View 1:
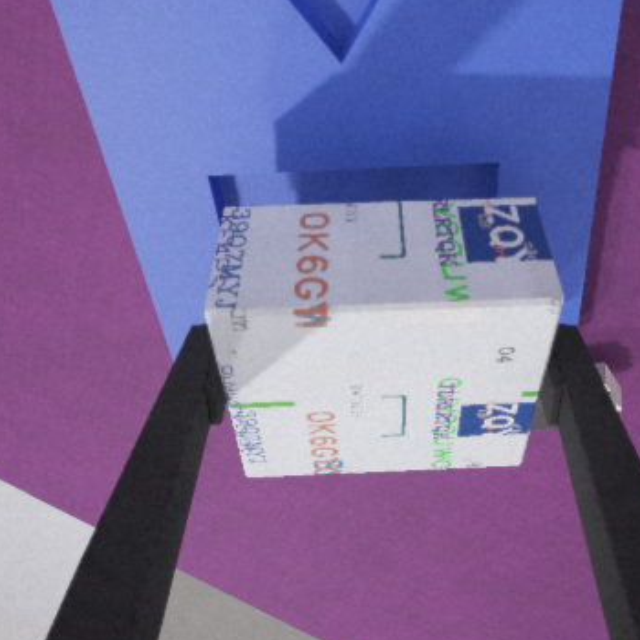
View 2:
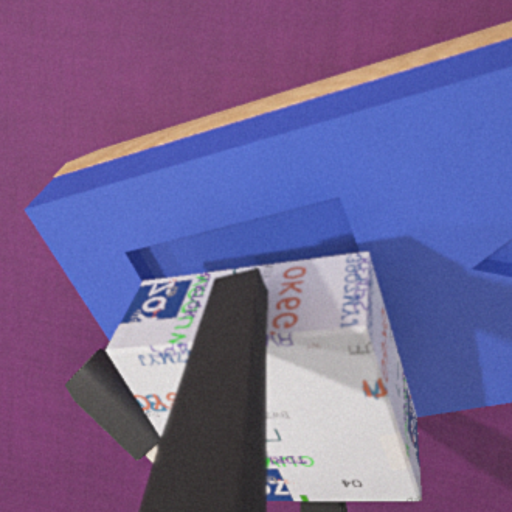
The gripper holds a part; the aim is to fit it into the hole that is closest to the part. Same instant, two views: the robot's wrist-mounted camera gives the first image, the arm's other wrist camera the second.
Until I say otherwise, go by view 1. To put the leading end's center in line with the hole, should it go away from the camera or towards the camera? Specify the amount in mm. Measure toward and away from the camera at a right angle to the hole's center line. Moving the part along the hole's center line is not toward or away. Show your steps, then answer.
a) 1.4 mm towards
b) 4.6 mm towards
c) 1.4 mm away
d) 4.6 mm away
View 1: leading end at (380, 292), hole at (362, 270)
View 2: leading end at (284, 348), hole at (268, 312)
Let g be the gap along the axis, d the offset away from view 1's camera, and s the offset to the right in view 1
s ≈ 4.1 mm
In view 1 it looks 4.5 mm out along the axis: 0.76 g + 0.65 d - 0.01 s = 4.5
In view 2 it looks 5.9 mm across the axis (right is positive): -0.92 d + 0.4 s = 5.9
Solving: g = 9.9 mm, d = -4.6 mm
Answer: d

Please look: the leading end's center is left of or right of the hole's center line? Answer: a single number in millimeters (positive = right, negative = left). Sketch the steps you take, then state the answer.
Leading end at (380, 292), hole at (362, 270)
Gap along the axis ≈ 10.0 mm
Pushed straight in, it lands at (380, 256)
Its miss has a component of 17.7 px right
Scale that way ≈ 4.34 px/mm
Offset = 17.7 / 4.34 = 4.1 mm
Answer: +4.1

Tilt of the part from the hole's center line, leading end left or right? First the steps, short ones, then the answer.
Leading end at (380, 292)
20 mm back along its center line: (384, 385)
If it were straight, that would be at (380, 380)
The difference has a component of 4.0 px right
At about 5.26 px/mm, that's 4.0 / 5.26 = 0.8 mm
Its back end leans asin(0.8 / 20) = 2° that way, so its leading end points left
Answer: left

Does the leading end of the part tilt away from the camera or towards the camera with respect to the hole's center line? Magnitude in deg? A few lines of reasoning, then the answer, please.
If it were straight, the part would be seen about 51° from end-on
It's seen about 56° from end-on
Its back end leans 56 - 51 = 5° away from the camera, so its leading end points towards the camera
Answer: towards, 5°

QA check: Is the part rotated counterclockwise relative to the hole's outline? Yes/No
No

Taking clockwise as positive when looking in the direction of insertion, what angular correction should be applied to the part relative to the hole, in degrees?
-3°

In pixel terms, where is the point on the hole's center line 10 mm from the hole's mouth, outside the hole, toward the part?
(361, 306)

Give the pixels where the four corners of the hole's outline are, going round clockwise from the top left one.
(207, 175), (498, 162), (491, 348), (252, 358)

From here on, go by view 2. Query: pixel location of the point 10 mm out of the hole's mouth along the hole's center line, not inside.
(263, 339)

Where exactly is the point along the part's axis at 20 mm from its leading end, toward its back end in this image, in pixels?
(271, 418)

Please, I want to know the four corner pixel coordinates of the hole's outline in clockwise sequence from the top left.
(124, 252), (339, 196), (402, 368), (212, 402)

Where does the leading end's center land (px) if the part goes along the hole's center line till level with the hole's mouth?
(287, 320)
